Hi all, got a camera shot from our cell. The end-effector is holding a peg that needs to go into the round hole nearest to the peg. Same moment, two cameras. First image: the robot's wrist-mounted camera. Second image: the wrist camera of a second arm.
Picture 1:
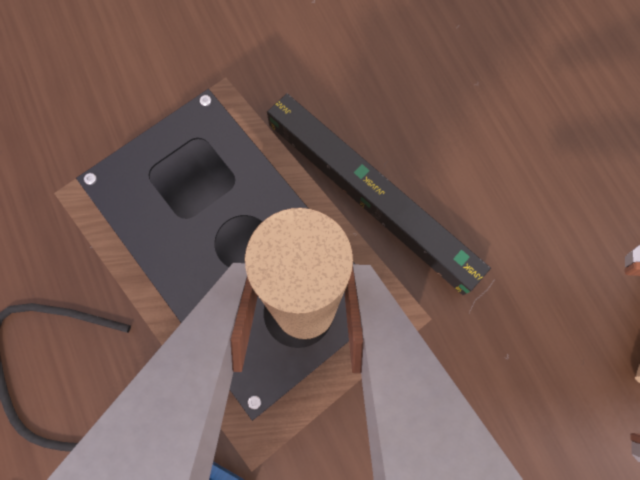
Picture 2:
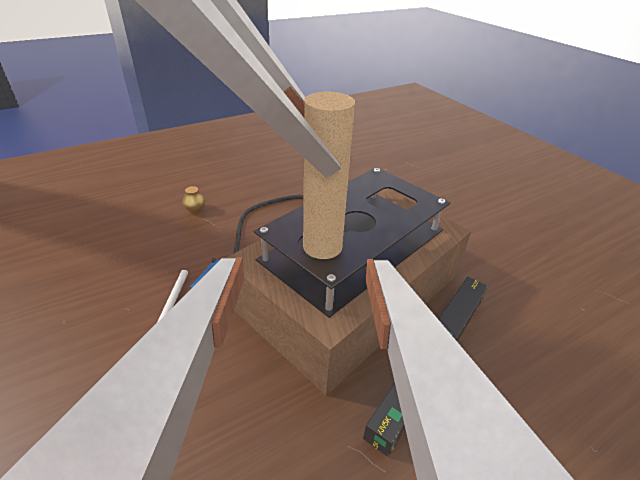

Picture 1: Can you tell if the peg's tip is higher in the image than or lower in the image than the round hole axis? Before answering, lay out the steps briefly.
Tip at (304, 308), round hole at (298, 312)
Gap along the axis ≈ 1.3 mm
Pushed straight in, it lands at (304, 308)
Its miss has a component of 3.8 px up in the image
Scale that way ≈ 2.21 px/mm
Offset = 3.8 / 2.21 = 1.7 mm
So: Higher

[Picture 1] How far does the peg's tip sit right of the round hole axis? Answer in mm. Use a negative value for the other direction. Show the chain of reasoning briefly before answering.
Tip at (304, 308), round hole at (298, 312)
Gap along the axis ≈ 1.3 mm
Pushed straight in, it lands at (304, 308)
Its miss has a component of 6.5 px right
Scale that way ≈ 2.2 px/mm
Offset = 6.5 / 2.2 = 3.0 mm
So: 3.0
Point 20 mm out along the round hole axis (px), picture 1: (296, 306)
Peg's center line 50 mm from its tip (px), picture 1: (302, 291)
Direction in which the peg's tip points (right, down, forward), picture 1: [-0.01, 0.25, 0.97]
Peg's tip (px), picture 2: (322, 245)
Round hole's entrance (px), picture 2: (319, 244)
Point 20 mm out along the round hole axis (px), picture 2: (320, 222)
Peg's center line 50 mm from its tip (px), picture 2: (325, 184)
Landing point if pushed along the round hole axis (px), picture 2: (322, 247)

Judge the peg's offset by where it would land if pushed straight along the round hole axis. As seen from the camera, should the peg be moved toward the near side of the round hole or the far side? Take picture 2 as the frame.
far

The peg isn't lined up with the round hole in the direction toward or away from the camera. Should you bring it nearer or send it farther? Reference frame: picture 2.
Farther
